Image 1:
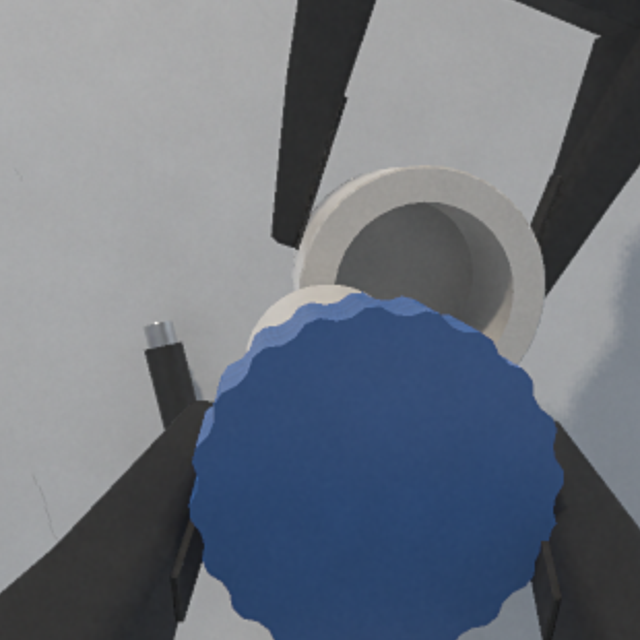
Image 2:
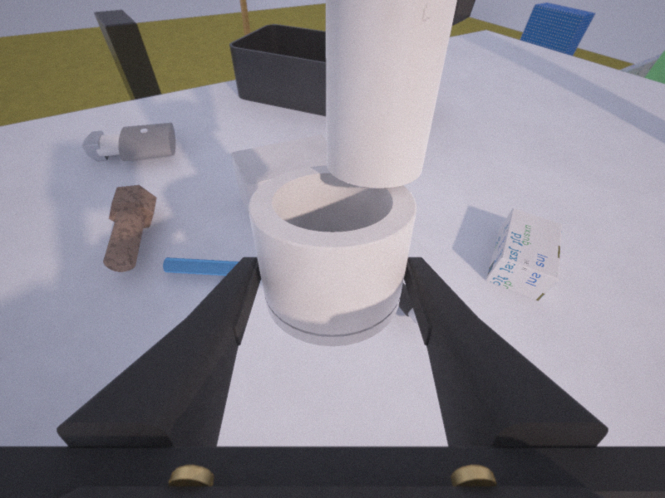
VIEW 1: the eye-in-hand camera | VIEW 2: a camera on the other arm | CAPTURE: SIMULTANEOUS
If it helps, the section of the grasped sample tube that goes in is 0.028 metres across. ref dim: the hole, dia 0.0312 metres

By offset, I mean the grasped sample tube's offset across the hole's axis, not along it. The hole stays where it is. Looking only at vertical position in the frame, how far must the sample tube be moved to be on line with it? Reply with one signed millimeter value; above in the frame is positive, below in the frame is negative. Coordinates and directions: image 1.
+11.6 mm

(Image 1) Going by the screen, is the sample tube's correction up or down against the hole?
The correction is up on the screen.

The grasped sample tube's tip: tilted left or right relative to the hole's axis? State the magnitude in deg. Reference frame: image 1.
0°

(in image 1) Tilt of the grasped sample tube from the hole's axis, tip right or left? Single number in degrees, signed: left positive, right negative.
0

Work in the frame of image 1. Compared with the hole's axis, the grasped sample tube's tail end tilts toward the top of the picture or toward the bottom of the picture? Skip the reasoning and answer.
Up

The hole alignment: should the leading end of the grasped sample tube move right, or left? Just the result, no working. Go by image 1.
Right

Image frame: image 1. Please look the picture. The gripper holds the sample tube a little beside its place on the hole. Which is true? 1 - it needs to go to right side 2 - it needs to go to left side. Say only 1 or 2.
1
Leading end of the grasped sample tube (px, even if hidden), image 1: (327, 366)
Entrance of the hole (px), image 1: (425, 295)
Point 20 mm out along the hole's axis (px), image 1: (451, 314)
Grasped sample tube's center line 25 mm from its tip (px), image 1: (342, 400)
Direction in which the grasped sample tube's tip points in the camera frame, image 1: [-0.14, -0.20, 0.97]
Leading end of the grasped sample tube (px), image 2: (373, 167)
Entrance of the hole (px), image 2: (332, 198)
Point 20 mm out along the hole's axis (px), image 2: (332, 117)
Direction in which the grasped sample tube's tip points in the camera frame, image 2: [-0.01, 0.77, 0.64]
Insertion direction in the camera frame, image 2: [0.00, 0.79, 0.61]
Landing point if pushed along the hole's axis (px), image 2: (373, 171)
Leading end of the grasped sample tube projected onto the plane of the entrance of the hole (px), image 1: (327, 364)

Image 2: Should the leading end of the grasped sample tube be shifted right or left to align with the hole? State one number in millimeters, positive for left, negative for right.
+11.0
